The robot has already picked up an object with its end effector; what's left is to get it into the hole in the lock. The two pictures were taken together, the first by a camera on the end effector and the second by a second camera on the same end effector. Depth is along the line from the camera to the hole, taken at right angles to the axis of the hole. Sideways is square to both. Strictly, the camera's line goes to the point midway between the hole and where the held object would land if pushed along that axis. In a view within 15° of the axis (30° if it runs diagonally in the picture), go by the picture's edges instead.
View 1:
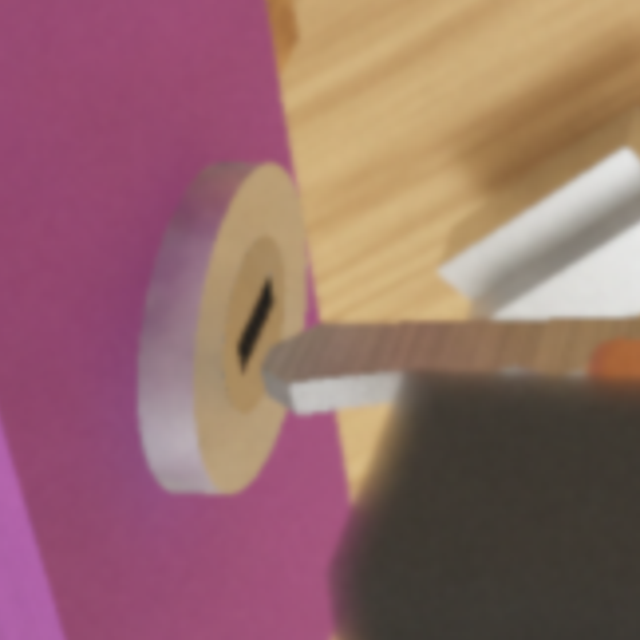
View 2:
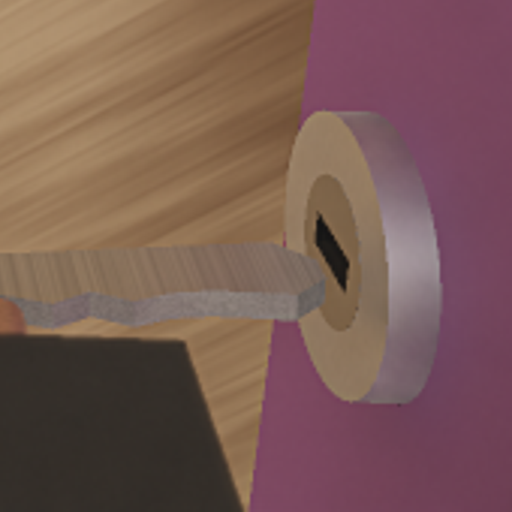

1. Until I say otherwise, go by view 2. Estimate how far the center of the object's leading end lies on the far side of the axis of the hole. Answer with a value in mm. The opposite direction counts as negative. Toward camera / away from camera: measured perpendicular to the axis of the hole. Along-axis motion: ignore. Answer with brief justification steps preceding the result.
View 2: leading end at (320,281), hole at (331,251)
View 1: leading end at (268,371), hole at (255,323)
Let g be the gap along the axis, d the offset away from view 2's camera, and s the offset downward in view 2
s ≈ 2.6 mm
In view 2 it looks 1.1 mm out along the axis: 0.94 g + 0.33 d = 1.1
In view 1 it looks 3.4 mm across the axis (down is positive): -0.98 d - 0.18 s = 3.4
Solving: g = 2.6 mm, d = -3.9 mm
Answer: -3.9

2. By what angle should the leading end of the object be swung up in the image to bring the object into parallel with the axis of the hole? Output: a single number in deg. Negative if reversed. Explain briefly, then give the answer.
Leading end at (320,281)
20 mm back along its center line: (83,291)
If it were straight, that would be at (83,271)
The difference has a component of 20.2 px down in the image
At about 12.25 px/mm, that's 20.2 / 12.25 = 1.6 mm
Its rear end leans asin(1.6 / 20) = 5° that way, so its leading end points up in the image
Answer: -5

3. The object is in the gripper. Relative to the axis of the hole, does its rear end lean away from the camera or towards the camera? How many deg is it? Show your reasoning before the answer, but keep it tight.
If it were straight, the object would be seen about 71° from end-on
It's seen about 73° from end-on
Its rear end leans 73 - 71 = 2° away from the camera, so its leading end points towards the camera
Answer: Away, 2 degrees

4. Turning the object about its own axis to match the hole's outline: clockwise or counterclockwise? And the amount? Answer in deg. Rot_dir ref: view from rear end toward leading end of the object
Counterclockwise, 5 degrees
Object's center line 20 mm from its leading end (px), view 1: (525,365)
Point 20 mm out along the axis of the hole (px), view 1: (507,330)
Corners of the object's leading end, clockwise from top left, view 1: (270,346), (277,375), (266,396), (259,367)
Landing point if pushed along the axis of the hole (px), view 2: (351,283)
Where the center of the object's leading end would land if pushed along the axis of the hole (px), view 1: (235,370)

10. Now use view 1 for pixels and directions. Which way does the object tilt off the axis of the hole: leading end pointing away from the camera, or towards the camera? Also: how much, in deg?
Away, 4 degrees

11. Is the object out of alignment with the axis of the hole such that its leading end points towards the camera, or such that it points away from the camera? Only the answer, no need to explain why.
Away

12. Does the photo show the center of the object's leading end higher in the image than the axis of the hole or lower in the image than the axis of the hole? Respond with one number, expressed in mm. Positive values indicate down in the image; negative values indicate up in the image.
3.5
